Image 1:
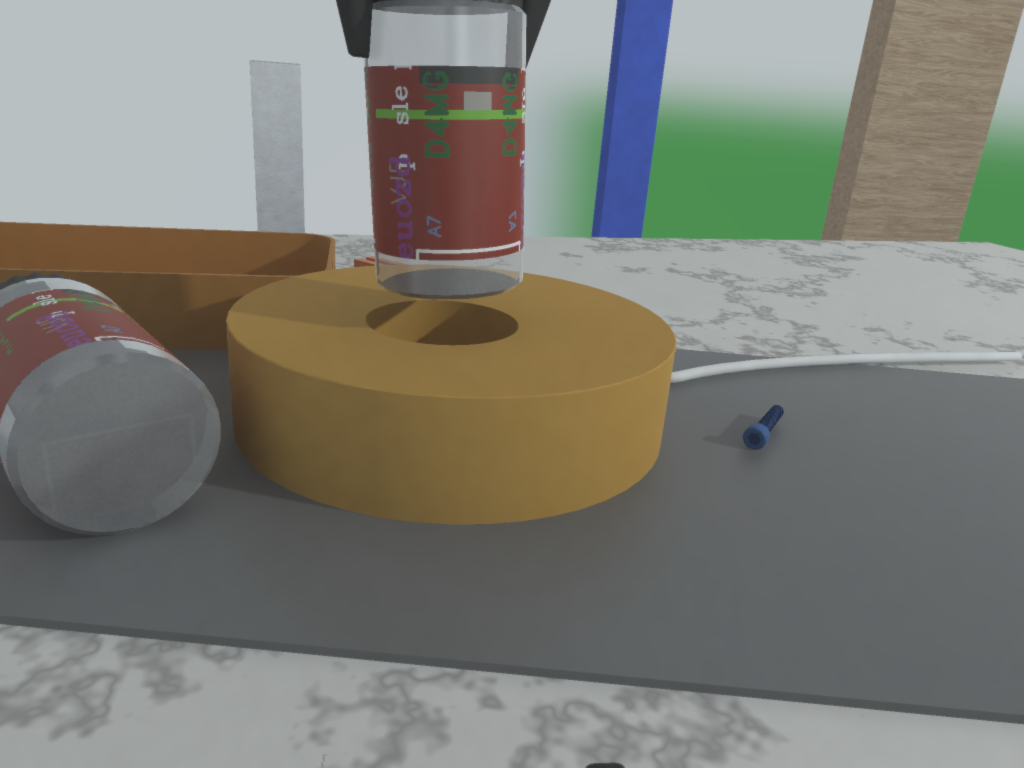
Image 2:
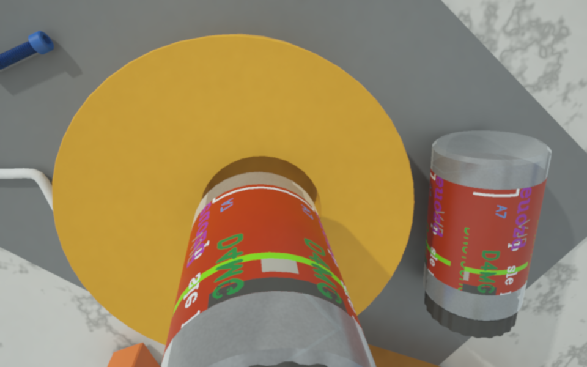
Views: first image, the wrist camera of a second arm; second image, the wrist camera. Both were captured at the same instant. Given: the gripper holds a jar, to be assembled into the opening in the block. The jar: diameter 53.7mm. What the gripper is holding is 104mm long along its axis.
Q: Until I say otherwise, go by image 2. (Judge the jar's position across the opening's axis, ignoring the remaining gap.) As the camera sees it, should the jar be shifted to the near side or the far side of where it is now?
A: the far side

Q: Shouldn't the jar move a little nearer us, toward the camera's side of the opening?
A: No

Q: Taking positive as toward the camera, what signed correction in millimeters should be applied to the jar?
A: -0.8 mm

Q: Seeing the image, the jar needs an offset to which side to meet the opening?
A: The right

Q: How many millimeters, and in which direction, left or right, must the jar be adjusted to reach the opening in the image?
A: 2.0 mm, right

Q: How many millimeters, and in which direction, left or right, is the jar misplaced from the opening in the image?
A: 2.0 mm, left

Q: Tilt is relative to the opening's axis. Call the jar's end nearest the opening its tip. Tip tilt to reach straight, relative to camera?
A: 2° away from the camera.

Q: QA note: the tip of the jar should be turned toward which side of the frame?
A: Right
